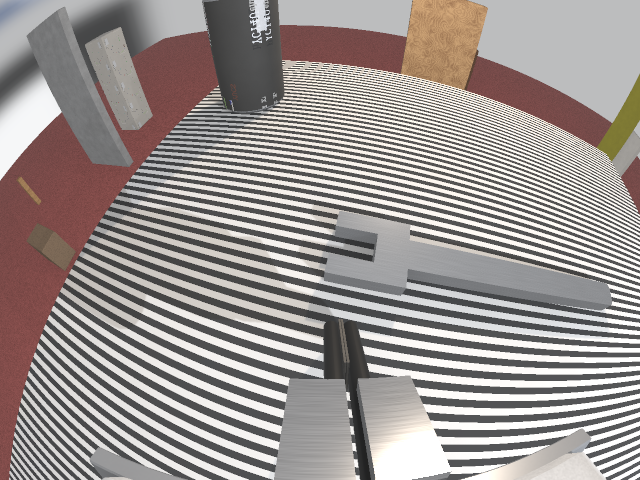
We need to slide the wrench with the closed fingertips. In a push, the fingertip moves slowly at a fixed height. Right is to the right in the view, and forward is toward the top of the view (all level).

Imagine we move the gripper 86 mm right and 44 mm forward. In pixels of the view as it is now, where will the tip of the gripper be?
[473, 251]

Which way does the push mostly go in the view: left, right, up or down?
right

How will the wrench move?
It slides, and turns clockwise by about 15° (seen from above).

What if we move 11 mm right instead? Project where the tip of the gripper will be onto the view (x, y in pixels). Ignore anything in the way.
[362, 330]

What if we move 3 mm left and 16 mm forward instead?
[332, 301]
